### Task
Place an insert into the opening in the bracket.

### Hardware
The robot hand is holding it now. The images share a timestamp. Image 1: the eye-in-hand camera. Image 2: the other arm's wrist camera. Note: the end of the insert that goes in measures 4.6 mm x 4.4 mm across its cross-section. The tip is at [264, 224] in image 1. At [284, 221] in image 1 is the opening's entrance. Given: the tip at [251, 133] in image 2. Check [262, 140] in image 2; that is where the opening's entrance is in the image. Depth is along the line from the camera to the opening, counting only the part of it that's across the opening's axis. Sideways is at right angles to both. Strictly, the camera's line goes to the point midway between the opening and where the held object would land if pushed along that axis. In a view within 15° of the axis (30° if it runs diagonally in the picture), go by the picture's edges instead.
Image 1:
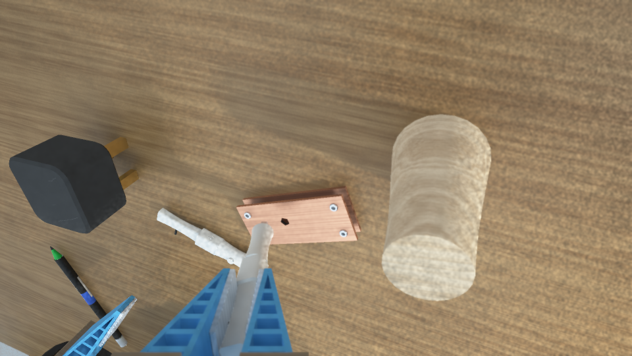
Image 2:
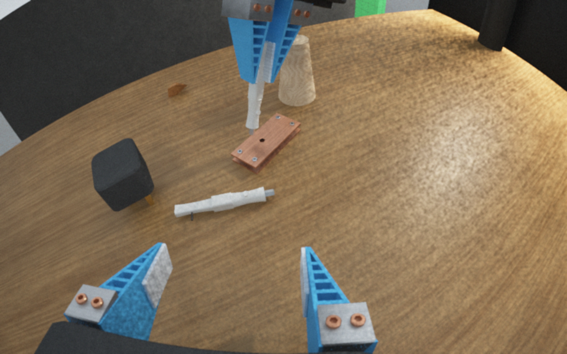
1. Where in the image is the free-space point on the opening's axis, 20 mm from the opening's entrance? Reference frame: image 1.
[268, 247]

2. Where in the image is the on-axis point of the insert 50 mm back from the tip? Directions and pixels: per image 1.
[247, 296]

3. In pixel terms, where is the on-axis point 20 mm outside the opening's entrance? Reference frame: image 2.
[259, 121]

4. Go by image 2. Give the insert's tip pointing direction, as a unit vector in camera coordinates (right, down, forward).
[-0.14, 0.83, 0.54]

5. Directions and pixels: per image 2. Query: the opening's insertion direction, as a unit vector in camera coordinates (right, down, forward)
[0.05, 0.63, 0.78]

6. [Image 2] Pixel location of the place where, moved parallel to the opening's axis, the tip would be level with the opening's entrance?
[252, 141]

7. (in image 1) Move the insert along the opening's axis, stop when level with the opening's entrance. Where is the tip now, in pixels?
[272, 214]

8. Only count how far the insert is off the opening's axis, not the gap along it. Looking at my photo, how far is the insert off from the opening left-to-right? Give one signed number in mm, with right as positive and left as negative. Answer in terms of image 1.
-8 mm

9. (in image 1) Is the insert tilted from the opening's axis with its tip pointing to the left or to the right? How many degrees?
left, 12°

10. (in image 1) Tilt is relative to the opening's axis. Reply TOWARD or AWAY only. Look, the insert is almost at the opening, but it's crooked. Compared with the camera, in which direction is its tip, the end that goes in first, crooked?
AWAY

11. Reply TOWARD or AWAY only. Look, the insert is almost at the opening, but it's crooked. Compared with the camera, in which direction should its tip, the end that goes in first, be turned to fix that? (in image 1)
TOWARD

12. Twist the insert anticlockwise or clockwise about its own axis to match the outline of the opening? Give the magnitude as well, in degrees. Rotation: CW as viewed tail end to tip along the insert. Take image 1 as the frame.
Unclear from this view: somewhere between 23° clockwise and 15° anticlockwise. I'd look again from closer, or from another side.
